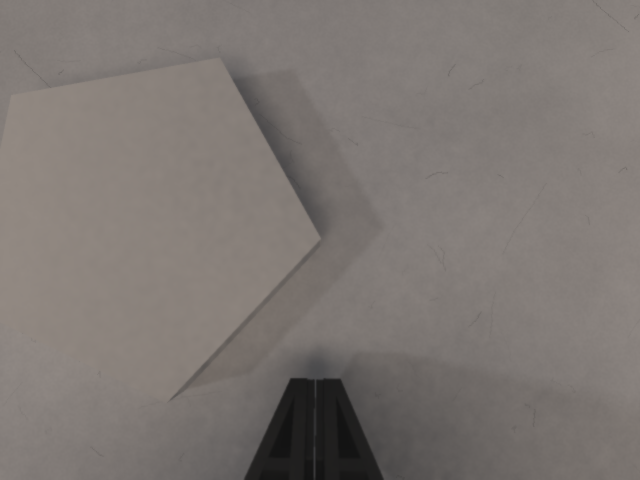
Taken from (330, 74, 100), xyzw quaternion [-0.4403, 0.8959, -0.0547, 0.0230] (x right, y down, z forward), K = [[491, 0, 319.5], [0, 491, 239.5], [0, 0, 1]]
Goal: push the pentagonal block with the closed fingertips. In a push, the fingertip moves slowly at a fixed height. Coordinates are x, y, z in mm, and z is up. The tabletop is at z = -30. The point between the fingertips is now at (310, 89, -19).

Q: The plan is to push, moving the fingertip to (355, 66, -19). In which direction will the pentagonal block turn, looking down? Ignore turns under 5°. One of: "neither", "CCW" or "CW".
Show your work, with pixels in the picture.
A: The push goes from (315, 403) to (278, 196).
In the picture, it goes mostly up.
The center of mass is at (149, 221). Projected to the push's height, it's at (145, 220).
The push's line passes right of the center of mass.
Pushing up, right of the center of mass, turns it counterclockwise.
Answer: CCW
